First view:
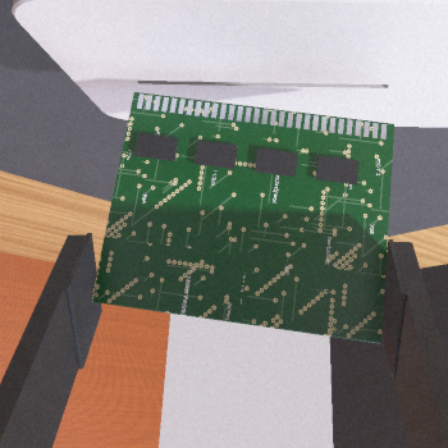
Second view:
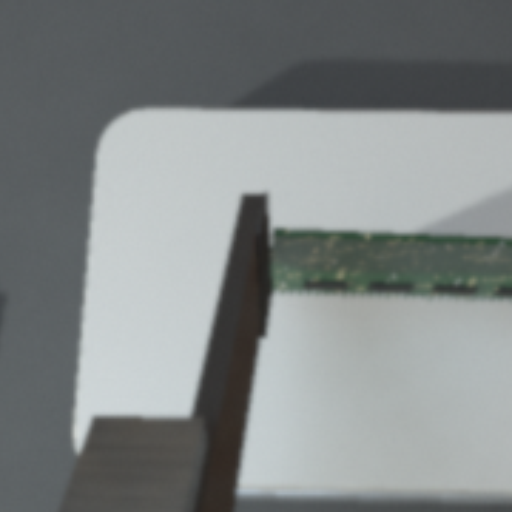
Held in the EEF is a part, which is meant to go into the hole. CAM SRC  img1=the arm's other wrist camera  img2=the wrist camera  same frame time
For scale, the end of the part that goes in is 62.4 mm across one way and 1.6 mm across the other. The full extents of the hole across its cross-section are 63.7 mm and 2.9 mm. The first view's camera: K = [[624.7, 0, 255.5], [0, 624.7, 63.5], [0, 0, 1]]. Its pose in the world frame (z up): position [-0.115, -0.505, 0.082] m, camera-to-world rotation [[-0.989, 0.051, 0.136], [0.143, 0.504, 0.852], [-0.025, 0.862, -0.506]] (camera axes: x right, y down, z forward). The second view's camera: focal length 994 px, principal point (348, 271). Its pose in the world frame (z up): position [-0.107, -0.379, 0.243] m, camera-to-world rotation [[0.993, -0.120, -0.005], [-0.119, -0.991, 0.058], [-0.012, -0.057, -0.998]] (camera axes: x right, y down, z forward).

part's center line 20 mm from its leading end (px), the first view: (251, 192)
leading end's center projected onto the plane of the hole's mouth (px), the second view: (401, 303)
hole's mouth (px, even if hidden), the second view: (403, 274)
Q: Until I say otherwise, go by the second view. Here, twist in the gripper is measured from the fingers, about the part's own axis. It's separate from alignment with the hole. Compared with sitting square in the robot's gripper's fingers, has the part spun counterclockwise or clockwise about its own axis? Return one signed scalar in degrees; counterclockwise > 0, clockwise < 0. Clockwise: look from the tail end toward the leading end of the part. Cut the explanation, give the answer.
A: 0
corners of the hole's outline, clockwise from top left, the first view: (136, 80), (389, 84), (387, 88), (138, 83)
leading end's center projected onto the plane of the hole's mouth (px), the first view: (263, 75)
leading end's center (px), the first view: (262, 108)
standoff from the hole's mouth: 8.2 mm
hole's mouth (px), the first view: (262, 84)
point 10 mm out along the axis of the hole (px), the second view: (405, 263)
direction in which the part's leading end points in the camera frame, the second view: [-0.10, 0.24, 0.97]
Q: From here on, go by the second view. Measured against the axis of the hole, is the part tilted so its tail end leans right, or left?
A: right
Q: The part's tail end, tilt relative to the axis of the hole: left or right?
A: right
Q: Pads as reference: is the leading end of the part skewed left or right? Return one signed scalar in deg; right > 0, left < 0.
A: -6
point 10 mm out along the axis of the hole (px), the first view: (261, 122)
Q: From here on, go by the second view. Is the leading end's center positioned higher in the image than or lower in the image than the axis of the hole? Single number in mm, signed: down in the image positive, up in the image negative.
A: 7.0
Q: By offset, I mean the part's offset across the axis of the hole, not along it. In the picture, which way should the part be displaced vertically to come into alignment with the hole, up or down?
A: Up
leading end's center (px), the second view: (403, 295)
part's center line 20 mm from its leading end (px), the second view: (418, 274)
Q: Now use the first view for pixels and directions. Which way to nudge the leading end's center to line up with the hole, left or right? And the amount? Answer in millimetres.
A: 0.2 mm left
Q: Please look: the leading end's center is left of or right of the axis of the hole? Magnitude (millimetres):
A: 0.2 mm right
